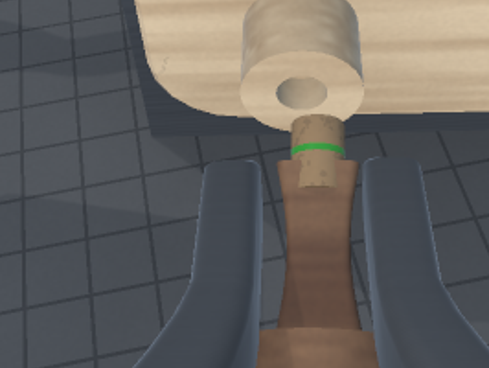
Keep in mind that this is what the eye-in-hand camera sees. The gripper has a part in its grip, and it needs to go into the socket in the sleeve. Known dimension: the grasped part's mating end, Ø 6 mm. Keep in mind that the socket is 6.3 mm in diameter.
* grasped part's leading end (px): (317, 123)
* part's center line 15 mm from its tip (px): (318, 256)
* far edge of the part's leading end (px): (318, 132)
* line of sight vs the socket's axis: 49 degrees
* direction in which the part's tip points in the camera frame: [0.03, -0.89, 0.46]
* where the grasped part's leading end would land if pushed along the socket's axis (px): (315, 70)
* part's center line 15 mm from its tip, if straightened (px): (321, 238)
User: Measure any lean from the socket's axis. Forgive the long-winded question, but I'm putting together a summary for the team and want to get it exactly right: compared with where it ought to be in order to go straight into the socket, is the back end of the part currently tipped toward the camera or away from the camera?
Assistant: Away
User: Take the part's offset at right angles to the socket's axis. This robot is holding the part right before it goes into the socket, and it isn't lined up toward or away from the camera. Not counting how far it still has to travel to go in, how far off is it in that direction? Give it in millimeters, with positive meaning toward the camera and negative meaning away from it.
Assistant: +4.1 mm
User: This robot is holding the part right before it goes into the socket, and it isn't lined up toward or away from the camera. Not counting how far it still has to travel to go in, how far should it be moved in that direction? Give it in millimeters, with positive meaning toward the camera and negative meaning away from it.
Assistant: -4.1 mm
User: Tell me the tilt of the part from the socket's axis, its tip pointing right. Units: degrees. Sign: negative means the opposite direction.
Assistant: 1
